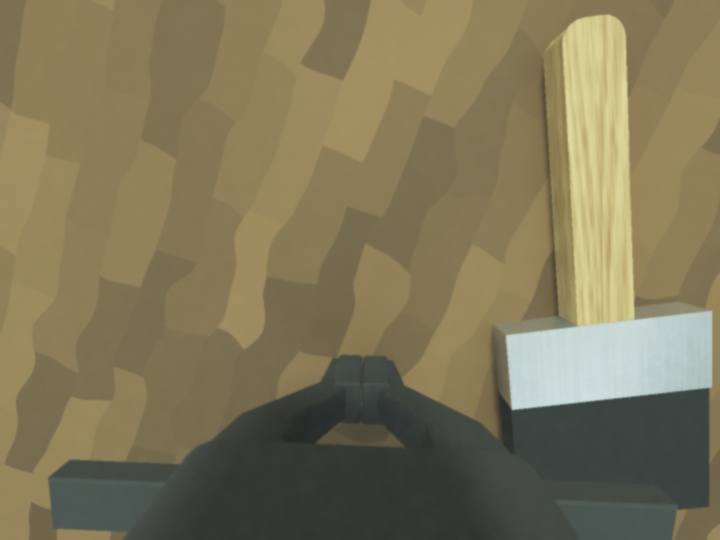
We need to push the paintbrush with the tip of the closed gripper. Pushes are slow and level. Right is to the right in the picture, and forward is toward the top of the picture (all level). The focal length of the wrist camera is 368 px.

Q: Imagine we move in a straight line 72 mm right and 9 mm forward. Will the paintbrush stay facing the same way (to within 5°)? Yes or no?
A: Yes

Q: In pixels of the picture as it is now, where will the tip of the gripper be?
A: (572, 349)

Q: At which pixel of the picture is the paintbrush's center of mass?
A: (596, 343)

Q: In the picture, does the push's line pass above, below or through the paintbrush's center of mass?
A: Through it

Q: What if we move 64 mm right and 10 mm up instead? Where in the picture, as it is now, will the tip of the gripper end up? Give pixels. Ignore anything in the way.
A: (564, 387)

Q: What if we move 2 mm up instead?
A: (362, 374)

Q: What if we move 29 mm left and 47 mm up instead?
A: (230, 457)
